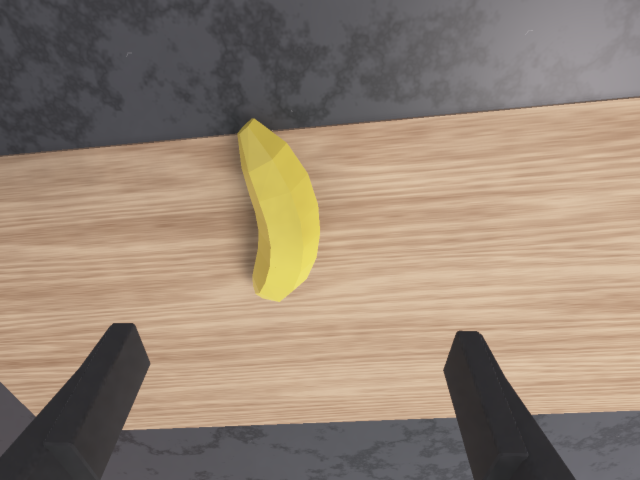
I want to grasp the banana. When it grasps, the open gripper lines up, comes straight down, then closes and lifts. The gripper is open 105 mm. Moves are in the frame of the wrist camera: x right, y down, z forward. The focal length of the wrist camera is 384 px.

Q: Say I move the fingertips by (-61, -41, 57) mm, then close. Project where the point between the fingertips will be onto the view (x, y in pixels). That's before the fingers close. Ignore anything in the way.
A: (179, 232)

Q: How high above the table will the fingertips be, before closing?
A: 18 mm

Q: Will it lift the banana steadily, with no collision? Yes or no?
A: No
